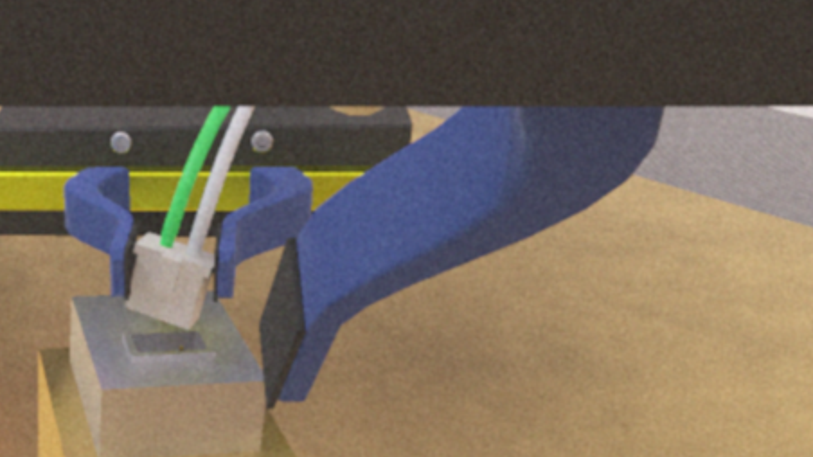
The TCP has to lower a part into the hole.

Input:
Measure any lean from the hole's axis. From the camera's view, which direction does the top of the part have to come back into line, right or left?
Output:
Left

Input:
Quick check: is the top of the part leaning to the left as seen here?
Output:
No.

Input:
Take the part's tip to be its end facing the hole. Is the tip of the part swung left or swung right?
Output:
It's swung left.

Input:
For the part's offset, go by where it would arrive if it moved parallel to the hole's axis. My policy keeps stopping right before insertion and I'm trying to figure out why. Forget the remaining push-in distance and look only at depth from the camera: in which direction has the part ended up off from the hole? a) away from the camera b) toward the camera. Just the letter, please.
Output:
b

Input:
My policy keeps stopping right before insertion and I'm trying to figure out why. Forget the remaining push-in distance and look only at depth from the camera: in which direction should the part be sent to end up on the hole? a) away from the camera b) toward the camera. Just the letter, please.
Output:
a

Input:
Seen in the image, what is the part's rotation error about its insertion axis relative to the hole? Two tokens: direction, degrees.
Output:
clockwise 29

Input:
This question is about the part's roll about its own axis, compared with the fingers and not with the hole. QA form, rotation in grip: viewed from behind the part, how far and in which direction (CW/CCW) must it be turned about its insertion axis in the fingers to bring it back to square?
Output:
11° CCW

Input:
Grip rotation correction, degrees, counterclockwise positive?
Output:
+11°

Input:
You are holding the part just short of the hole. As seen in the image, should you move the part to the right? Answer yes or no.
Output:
Yes

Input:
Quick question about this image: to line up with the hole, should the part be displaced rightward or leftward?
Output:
It should be displaced rightward.

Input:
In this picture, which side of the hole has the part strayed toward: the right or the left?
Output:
It has strayed toward the left.
